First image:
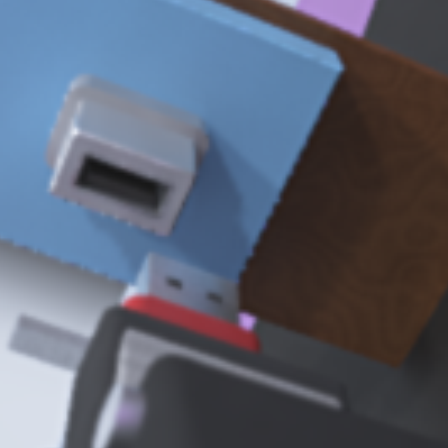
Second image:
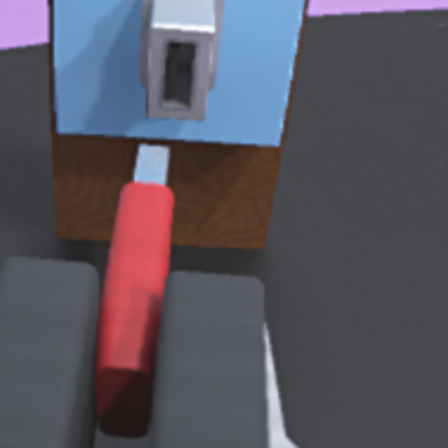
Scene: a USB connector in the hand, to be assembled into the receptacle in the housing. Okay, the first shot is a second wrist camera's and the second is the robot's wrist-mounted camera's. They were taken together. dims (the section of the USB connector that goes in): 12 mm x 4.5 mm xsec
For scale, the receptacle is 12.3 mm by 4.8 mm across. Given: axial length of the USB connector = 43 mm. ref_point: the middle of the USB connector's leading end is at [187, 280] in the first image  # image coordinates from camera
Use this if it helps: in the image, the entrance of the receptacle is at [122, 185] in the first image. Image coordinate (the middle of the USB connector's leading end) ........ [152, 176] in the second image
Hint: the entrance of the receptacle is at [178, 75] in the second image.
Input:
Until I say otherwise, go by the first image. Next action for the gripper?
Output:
Swing the USB connector's rear end 2.5 deg towards the camera, pivoting on its leading end. Move the USB connector 9.0 mm left and 6.6 mm towards the camera. Then guide it straight in.
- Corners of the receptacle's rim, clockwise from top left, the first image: [85, 154], [171, 186], [158, 215], [73, 184]
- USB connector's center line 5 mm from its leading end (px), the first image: [187, 302]
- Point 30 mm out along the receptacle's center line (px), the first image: [109, 296]
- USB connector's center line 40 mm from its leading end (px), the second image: [125, 383]
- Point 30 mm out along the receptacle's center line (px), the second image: [175, 187]
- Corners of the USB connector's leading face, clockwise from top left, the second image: [139, 144], [169, 146], [165, 207], [137, 204]
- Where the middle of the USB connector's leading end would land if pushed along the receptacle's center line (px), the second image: [156, 128]
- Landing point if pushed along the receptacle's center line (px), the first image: [186, 231]
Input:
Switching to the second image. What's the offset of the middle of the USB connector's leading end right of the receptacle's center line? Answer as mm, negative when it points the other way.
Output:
-3.3
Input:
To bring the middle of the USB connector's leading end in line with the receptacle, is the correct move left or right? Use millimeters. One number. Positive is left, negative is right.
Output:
-3.3
